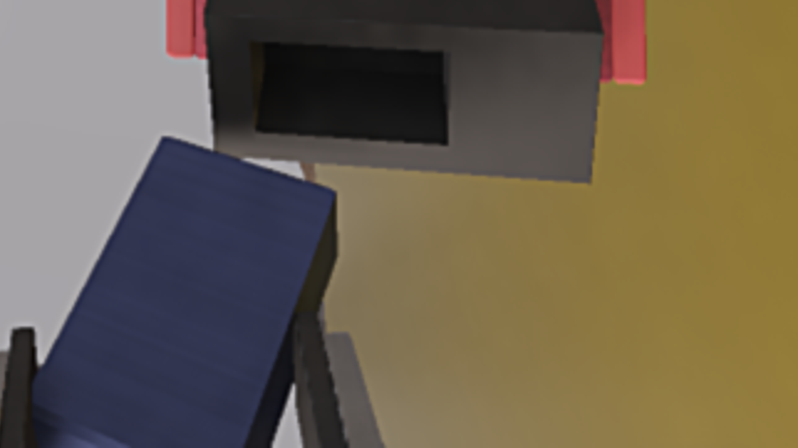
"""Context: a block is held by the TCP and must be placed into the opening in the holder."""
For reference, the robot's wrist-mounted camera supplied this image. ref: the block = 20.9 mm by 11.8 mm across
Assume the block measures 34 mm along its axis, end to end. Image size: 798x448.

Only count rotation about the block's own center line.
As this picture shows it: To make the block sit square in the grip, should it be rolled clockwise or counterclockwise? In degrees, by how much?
clockwise, 5 degrees
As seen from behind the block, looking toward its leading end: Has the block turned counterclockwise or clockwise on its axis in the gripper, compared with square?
counterclockwise
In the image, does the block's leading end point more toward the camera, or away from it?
away
